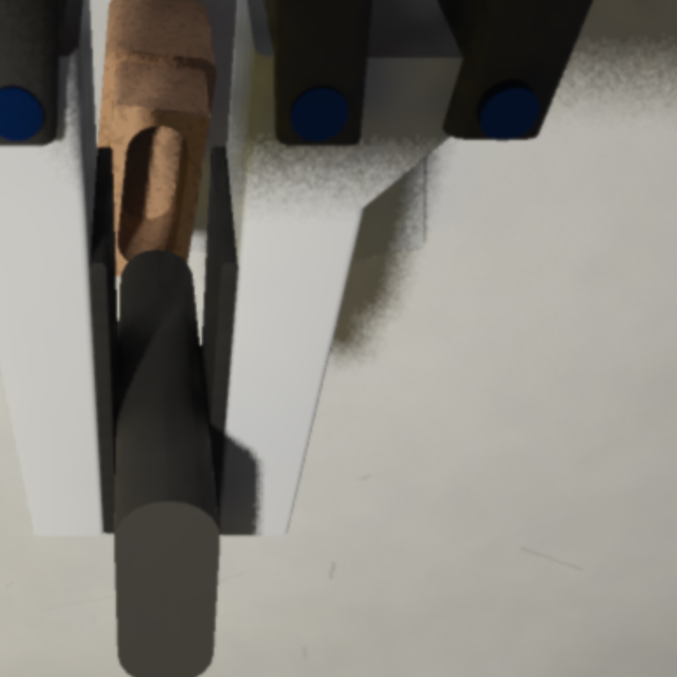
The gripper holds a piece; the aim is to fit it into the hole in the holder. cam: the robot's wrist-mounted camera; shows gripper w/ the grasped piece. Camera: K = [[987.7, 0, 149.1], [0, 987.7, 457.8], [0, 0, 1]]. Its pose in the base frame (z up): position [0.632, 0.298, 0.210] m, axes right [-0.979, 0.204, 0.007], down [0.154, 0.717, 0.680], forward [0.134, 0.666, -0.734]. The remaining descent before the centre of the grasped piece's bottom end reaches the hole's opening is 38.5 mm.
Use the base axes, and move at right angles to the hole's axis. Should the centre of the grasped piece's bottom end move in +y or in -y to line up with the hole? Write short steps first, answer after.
Move right ≈ -0.4 mm, along [-0.98, 0.19, 0.00]
Move away from the camera ≈ -0.8 mm, along [0.19, 0.98, 0.00]
y: -0.4 × 0.19 + -0.8 × 0.98 = -0.9 mm
So: -y

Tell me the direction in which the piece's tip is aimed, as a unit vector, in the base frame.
[0.02, 0.09, -1.00]

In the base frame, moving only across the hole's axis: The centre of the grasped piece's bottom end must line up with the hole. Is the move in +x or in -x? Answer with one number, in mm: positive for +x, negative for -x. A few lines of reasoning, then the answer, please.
Move right ≈ -0.4 mm, along [-0.98, 0.19, 0.00]
Move away from the camera ≈ -0.8 mm, along [0.19, 0.98, 0.00]
x: -0.4 × -0.98 + -0.8 × 0.19 = 0.2 mm
So: 0.2

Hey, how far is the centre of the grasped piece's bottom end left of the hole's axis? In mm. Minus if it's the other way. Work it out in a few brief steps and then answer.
Tip at (156, 334), hole at (151, 200)
Gap along the axis ≈ 38.5 mm
Pushed straight in, it lands at (154, 204)
Its miss has a component of 2.0 px right
Scale that way ≈ 5.72 px/mm
Offset = 2.0 / 5.72 = 0.3 mm
So: -0.3

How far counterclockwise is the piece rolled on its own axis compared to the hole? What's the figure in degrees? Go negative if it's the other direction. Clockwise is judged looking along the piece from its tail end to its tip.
6

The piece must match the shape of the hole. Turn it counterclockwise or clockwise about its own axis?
Clockwise

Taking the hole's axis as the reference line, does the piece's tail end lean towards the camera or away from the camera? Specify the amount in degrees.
5° towards

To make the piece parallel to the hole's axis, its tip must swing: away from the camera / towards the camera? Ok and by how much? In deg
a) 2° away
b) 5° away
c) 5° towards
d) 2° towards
c

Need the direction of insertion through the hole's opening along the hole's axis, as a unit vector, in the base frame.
[0.00, 0.00, -1.00]

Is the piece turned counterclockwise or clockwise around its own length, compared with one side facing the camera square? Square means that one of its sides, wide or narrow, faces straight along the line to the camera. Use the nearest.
Clockwise
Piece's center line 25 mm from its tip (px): (160, 435)
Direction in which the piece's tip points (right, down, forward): [-0.01, -0.61, 0.79]
